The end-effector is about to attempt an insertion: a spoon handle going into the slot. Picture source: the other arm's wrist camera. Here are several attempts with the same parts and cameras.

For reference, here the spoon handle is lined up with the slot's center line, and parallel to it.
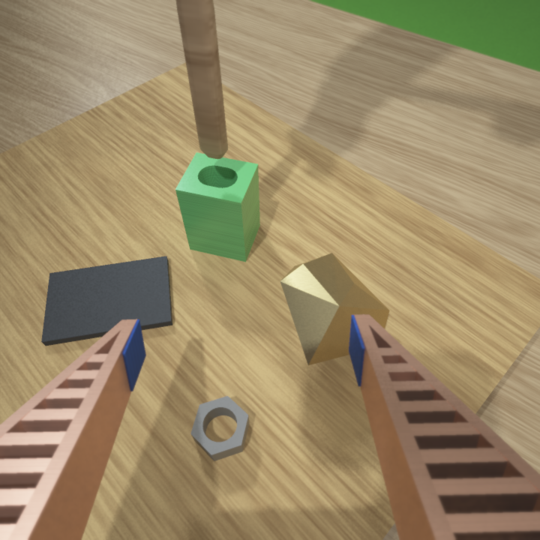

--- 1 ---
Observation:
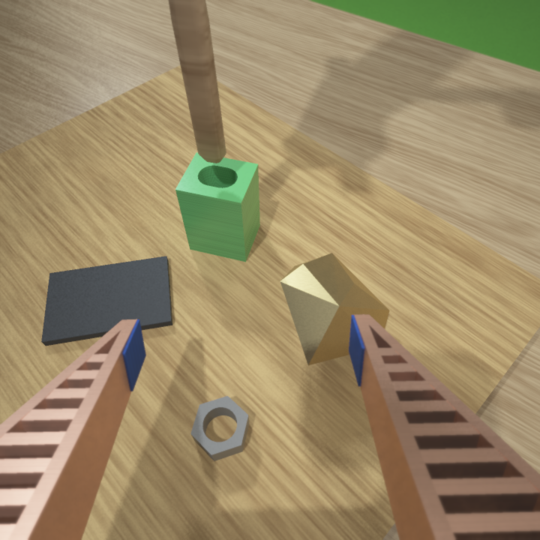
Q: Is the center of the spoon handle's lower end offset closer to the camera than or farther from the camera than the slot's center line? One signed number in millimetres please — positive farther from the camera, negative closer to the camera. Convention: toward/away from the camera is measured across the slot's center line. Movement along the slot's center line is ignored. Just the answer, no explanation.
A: -0.3

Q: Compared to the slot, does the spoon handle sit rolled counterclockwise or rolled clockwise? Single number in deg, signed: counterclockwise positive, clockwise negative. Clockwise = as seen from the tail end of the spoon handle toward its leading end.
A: 2.5

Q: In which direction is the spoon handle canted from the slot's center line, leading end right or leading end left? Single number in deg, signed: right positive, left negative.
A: 1.2

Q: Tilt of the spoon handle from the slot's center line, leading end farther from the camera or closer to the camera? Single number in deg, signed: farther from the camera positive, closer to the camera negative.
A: 2.6

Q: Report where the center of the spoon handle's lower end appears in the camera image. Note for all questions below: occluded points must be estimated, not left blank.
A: (213, 159)

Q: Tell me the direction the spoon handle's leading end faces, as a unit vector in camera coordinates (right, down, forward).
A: [0.02, 0.54, 0.84]

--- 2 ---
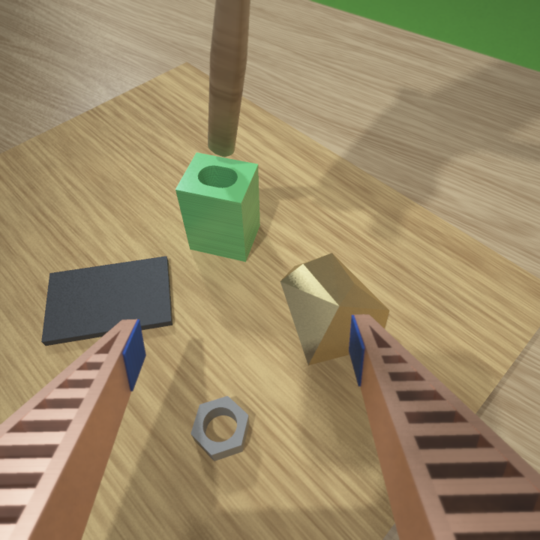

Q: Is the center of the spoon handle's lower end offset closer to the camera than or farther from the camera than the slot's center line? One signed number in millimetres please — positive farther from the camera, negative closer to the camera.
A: 9.8

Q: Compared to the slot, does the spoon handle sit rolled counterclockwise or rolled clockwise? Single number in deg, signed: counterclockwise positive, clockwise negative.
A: 0.0

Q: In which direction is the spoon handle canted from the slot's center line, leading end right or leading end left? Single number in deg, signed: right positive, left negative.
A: -5.6

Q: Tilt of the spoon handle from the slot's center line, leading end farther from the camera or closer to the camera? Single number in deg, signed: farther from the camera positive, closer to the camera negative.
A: 20.8

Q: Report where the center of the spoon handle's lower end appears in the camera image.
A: (220, 151)

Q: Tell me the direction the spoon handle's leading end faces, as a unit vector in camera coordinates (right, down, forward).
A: [-0.15, 0.26, 0.95]

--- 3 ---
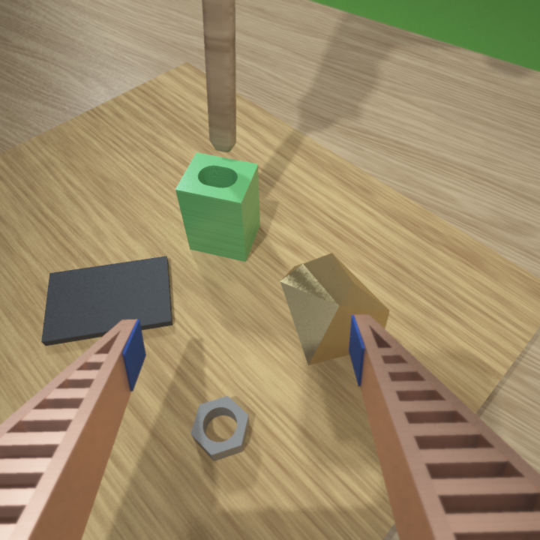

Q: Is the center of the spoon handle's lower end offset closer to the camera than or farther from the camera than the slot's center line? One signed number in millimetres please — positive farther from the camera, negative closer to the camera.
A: 8.3

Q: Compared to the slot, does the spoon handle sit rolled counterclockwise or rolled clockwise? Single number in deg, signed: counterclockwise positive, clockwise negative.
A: -3.8

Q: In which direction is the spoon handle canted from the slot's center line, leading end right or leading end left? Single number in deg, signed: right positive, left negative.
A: -4.3

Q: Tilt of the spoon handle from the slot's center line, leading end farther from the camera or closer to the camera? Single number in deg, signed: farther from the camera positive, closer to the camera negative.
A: -10.6

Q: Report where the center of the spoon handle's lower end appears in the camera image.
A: (223, 149)

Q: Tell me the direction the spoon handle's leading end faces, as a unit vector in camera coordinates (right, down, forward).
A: [-0.04, 0.72, 0.69]

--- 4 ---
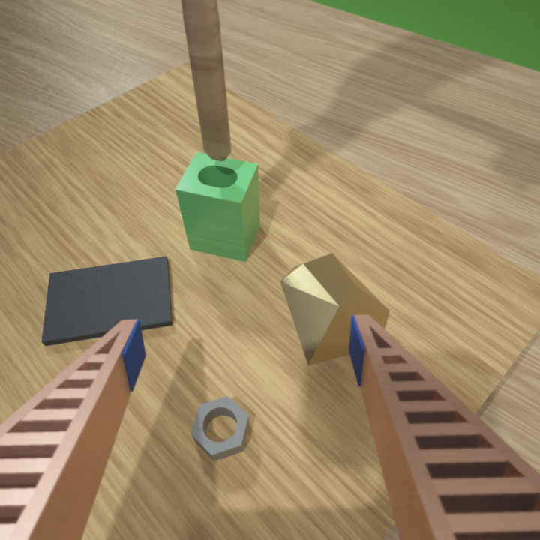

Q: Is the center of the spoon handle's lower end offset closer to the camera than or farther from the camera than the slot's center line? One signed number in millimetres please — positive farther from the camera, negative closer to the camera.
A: 2.5

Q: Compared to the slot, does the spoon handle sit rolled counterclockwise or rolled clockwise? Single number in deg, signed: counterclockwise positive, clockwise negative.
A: 0.0

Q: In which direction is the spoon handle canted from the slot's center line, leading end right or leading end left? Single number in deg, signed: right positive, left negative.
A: 0.0

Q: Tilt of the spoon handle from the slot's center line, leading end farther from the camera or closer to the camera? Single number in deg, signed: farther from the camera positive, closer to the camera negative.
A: 0.0

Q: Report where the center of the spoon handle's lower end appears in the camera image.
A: (218, 157)

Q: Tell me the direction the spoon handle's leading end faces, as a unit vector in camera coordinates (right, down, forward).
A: [0.00, 0.58, 0.82]

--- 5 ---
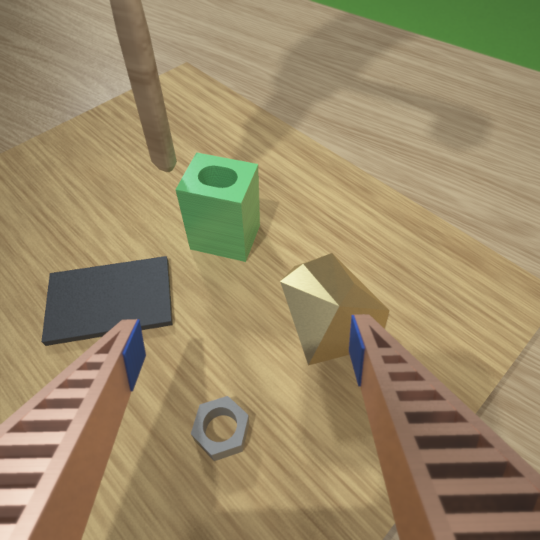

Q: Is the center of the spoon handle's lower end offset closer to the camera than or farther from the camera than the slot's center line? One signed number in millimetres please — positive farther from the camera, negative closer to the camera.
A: 8.6

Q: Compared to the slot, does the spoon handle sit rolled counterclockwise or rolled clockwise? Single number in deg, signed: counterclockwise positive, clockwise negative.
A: -11.3

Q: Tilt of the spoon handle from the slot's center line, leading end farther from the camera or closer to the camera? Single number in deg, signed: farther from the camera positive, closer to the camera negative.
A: -3.1

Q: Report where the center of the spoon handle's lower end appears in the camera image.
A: (165, 168)

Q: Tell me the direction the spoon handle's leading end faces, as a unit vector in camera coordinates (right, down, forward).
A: [0.01, 0.62, 0.78]

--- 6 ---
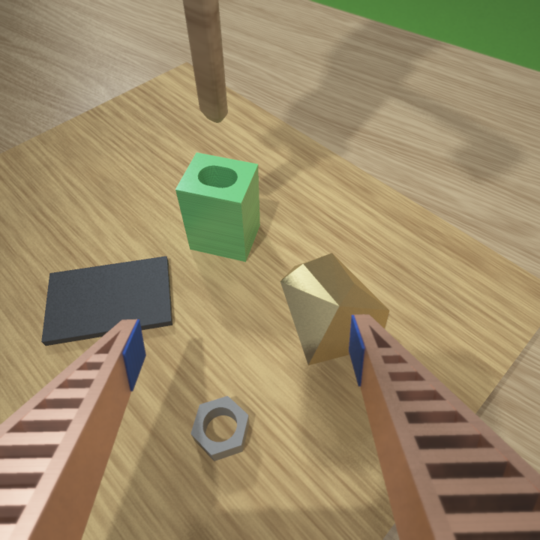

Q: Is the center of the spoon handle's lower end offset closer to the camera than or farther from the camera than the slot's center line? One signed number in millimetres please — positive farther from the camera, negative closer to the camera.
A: 5.9

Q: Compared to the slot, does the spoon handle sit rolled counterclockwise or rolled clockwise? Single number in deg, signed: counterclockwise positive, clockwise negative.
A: -16.4

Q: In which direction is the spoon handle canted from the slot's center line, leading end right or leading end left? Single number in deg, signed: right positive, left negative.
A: 0.0

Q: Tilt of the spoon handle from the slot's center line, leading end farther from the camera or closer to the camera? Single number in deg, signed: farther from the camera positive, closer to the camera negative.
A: 8.0

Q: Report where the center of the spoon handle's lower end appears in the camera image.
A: (214, 117)

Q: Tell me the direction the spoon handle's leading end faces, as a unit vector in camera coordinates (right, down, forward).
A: [-0.02, 0.46, 0.89]

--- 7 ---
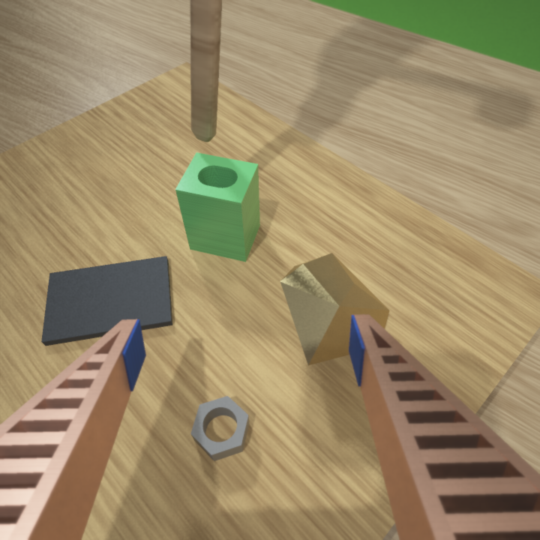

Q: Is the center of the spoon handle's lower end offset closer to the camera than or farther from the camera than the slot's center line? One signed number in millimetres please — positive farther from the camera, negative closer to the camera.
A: 23.3

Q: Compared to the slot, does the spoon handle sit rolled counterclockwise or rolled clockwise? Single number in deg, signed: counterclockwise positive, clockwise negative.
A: -6.8

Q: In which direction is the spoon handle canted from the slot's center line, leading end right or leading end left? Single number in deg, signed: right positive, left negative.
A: -8.2

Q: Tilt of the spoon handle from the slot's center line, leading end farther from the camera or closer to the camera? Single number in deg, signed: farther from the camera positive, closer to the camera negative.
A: -2.4

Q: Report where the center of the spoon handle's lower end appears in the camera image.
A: (203, 138)

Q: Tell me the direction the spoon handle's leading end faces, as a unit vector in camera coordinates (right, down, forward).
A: [-0.13, 0.62, 0.77]
